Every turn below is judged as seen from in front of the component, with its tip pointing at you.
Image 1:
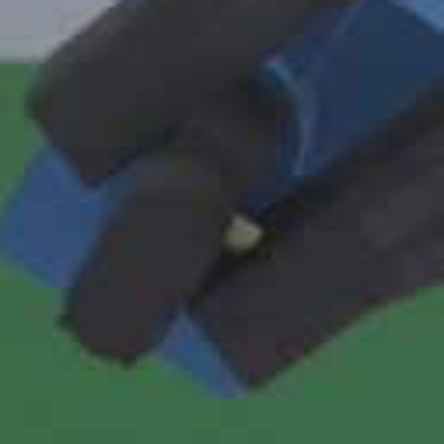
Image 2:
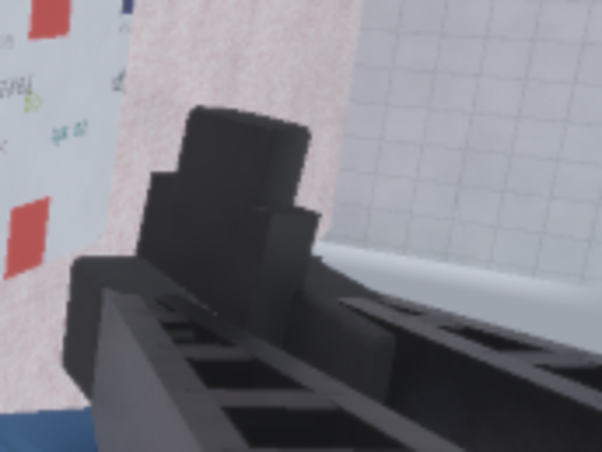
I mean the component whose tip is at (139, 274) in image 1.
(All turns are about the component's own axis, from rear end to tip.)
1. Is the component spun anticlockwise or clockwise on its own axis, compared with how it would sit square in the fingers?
anticlockwise
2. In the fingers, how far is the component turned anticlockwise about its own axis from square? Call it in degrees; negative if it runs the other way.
21
